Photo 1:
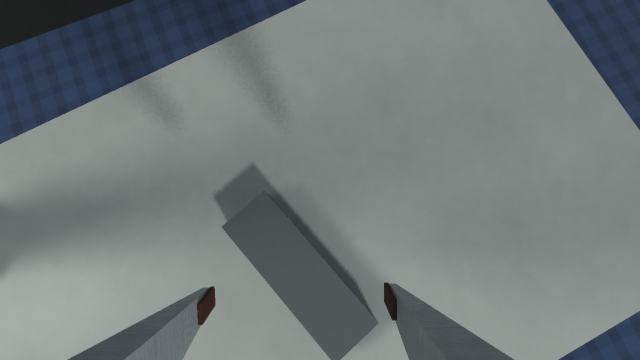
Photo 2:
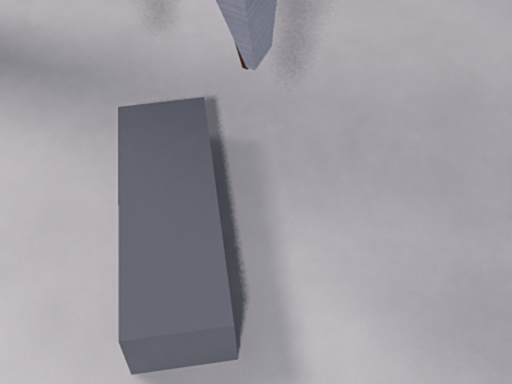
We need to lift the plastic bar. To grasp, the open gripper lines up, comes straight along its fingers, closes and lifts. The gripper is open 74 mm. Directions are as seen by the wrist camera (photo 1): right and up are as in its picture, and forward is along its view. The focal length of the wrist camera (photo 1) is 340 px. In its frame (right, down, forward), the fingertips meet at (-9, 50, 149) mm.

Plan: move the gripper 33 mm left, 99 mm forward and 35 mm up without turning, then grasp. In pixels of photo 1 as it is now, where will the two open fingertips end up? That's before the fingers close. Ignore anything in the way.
(211, 202) and (312, 200)

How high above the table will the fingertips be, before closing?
21 mm

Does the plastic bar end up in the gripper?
No

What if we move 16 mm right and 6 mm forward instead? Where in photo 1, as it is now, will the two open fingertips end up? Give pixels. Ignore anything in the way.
(254, 291) and (416, 287)

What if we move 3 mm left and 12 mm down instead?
(209, 323) and (377, 319)

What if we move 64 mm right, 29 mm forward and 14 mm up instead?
(354, 249) and (495, 246)

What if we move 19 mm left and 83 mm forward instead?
(225, 253) and (333, 251)

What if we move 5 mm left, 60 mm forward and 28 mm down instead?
(236, 308) and (356, 305)

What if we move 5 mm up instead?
(215, 283) and (383, 280)

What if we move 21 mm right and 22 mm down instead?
(262, 344) and (431, 341)

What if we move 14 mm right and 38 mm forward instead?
(262, 272) and (397, 269)
